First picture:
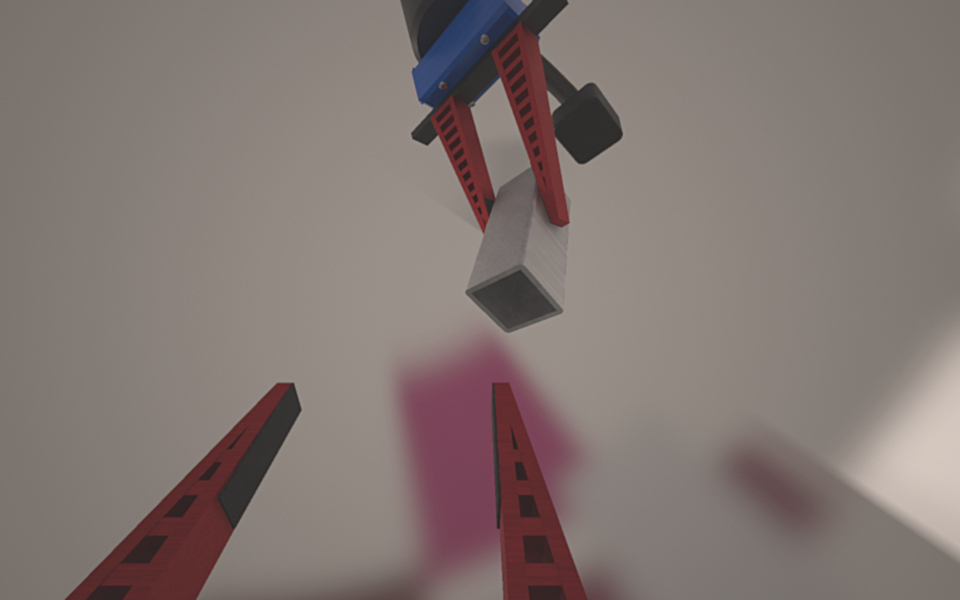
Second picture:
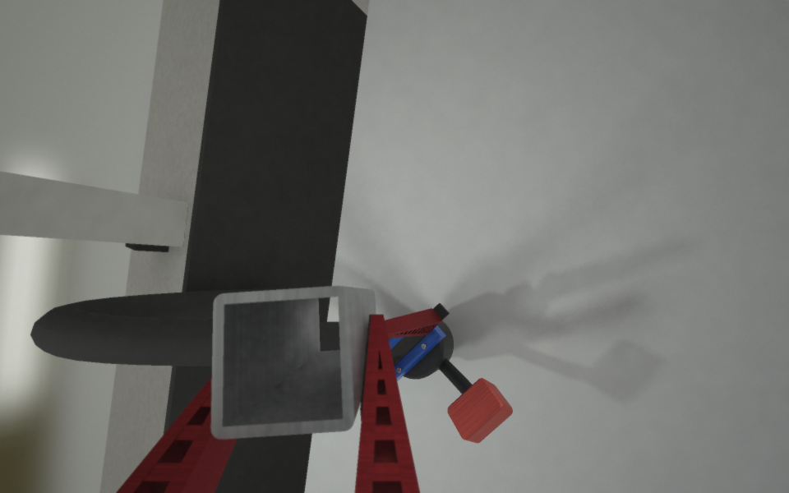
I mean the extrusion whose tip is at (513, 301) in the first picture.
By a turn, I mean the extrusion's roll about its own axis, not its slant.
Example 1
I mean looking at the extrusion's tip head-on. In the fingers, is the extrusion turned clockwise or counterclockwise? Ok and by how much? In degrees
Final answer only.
4° clockwise

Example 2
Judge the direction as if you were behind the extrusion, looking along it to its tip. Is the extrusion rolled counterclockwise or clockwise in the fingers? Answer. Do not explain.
counterclockwise

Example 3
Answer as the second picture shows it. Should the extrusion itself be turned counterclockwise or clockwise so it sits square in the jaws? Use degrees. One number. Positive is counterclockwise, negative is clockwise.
-4

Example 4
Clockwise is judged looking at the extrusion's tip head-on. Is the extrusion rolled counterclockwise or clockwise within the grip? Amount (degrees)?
4° clockwise
